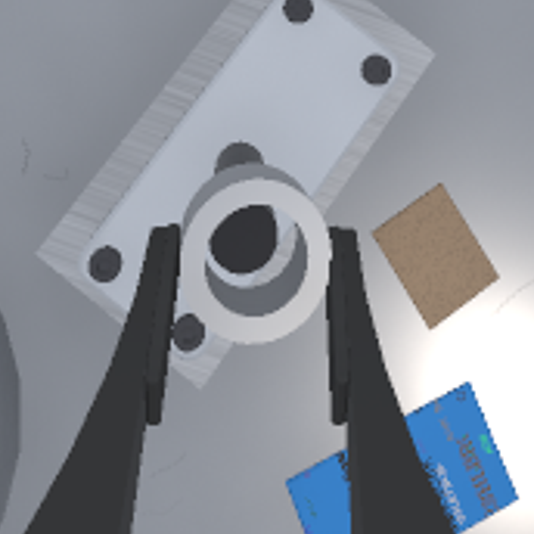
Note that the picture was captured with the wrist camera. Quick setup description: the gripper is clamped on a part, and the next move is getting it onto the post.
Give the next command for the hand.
Tilt the part's tail end 3.1° to the left, pivoting on its leading end. Then slide it straight on.
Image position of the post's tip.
(243, 236)
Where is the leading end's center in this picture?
(249, 236)
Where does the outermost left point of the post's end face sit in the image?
(208, 237)
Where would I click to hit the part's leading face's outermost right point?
(317, 233)
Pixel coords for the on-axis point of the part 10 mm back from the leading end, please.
(254, 253)
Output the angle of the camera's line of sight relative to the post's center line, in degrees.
12.8
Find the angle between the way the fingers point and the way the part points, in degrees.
35.3
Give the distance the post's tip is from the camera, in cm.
15.5 cm
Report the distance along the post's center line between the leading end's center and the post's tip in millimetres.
Unclear when looking along the axis: probably 0 to 5 mm. A look from the side would settle it.
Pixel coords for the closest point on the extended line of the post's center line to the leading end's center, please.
(243, 238)
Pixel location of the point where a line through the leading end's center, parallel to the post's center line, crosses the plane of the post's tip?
(249, 234)
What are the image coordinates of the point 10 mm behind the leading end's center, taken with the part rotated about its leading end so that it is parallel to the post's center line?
(250, 253)
